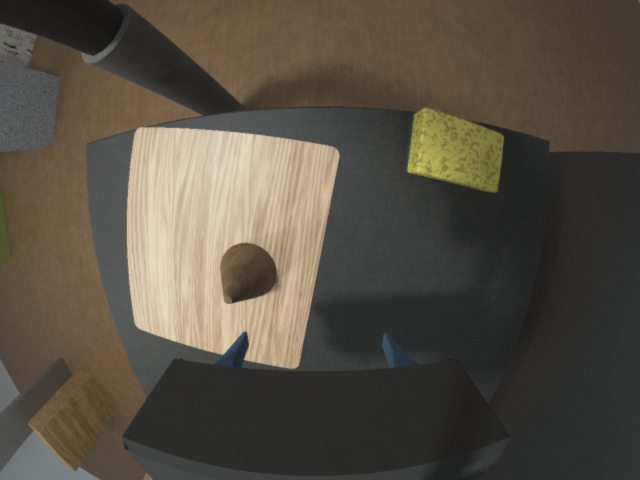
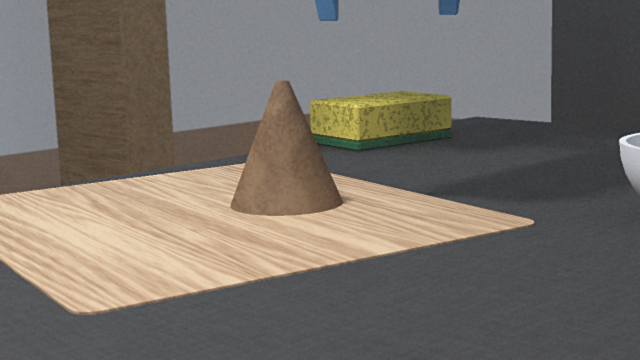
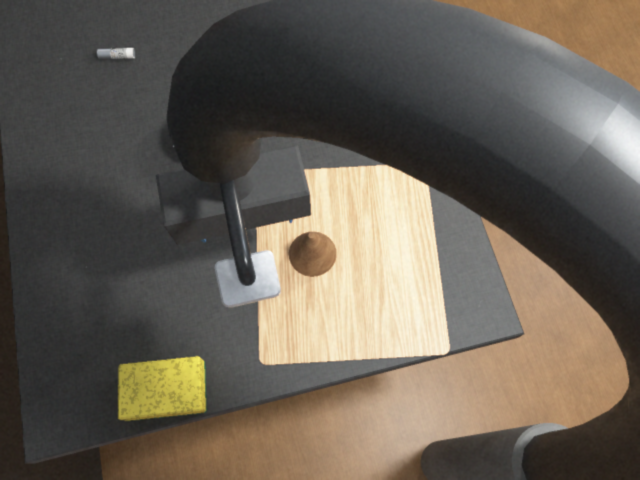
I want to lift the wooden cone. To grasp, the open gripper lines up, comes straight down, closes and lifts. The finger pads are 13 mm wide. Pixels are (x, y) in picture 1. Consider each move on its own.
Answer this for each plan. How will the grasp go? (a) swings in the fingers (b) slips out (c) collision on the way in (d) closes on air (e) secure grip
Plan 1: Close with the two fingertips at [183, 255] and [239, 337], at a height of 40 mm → d
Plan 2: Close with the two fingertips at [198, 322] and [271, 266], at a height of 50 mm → e
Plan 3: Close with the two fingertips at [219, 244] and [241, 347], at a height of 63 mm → e
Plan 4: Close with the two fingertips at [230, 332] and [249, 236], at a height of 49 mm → e
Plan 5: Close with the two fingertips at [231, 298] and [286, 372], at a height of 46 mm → c
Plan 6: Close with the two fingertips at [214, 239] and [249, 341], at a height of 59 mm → e
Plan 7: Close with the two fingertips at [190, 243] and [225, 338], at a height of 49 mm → d
